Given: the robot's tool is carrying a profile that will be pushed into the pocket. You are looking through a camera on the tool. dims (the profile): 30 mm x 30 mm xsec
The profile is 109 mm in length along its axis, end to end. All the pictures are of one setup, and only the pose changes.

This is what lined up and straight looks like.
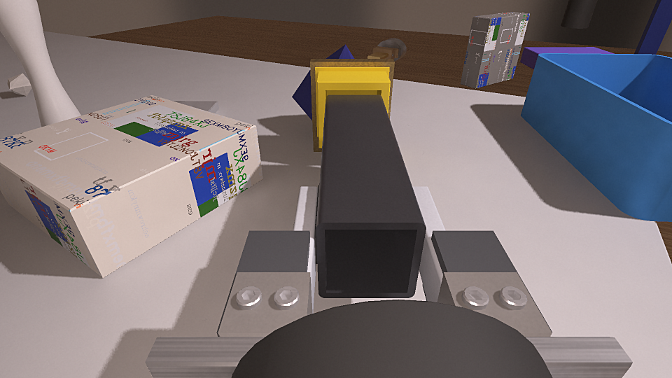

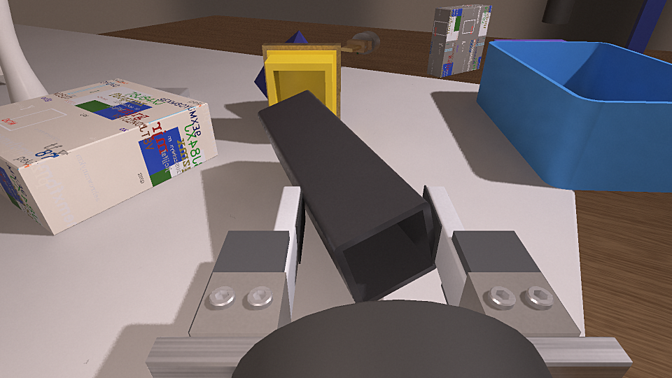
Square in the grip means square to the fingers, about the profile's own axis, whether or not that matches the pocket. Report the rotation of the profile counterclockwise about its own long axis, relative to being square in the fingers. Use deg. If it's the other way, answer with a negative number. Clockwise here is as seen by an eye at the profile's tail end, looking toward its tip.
17

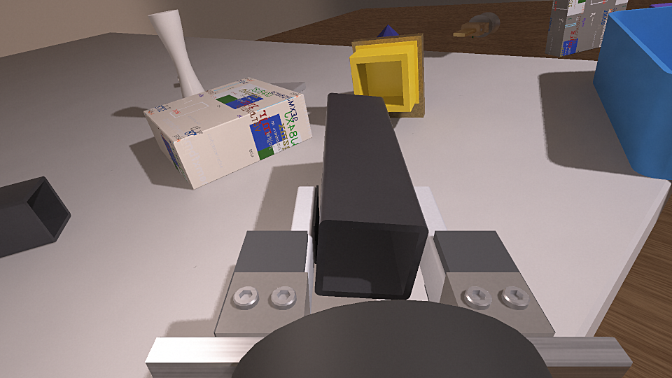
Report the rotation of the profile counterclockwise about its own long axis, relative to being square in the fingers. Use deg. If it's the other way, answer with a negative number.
-5
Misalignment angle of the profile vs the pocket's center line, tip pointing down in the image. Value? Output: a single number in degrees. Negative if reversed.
3

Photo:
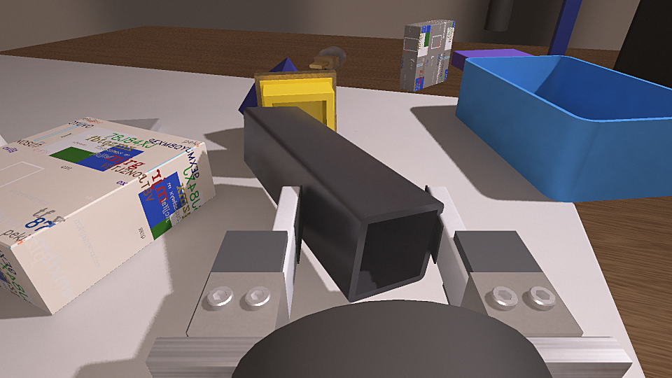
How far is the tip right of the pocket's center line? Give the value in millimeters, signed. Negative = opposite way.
-16.4
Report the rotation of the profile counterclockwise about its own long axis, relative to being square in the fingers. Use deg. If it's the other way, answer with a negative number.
-7
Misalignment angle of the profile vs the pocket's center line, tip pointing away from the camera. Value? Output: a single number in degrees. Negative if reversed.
1

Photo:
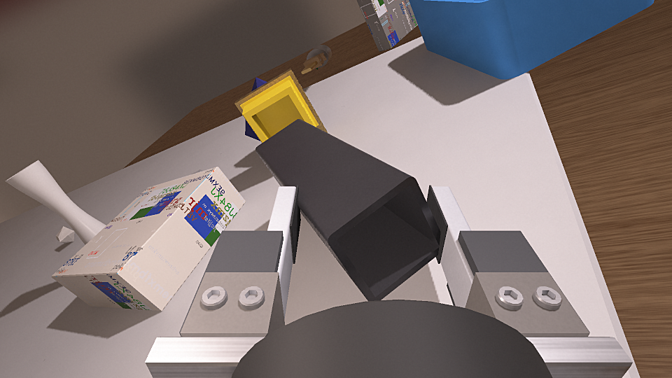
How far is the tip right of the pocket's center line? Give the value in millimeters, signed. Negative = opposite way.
3.9
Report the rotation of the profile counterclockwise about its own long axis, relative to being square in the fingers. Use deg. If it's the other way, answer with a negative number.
30
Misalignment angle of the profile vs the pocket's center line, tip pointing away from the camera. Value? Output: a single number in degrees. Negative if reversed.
6
